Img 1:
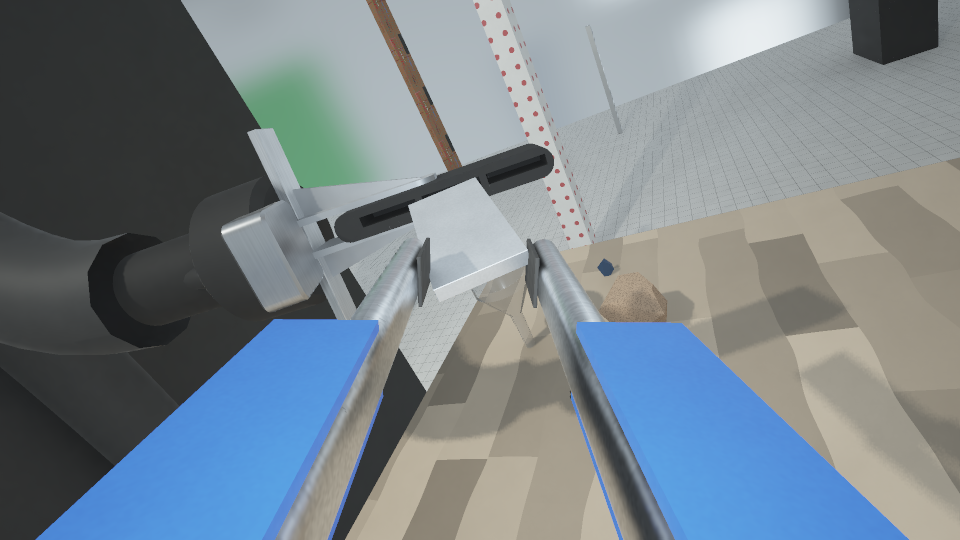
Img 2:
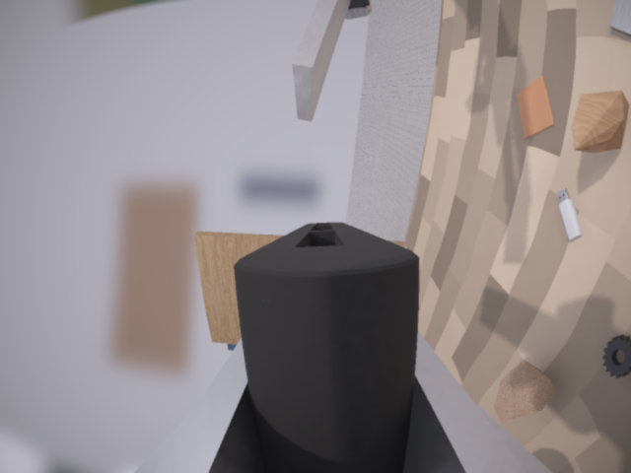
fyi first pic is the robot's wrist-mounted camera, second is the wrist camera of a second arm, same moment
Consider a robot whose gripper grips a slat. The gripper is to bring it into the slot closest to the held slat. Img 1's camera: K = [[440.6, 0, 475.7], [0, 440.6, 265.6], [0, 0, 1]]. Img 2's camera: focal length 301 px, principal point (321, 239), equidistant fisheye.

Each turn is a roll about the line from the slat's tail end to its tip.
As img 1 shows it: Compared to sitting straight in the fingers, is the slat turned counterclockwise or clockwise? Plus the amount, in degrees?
Counterclockwise, 19.1°
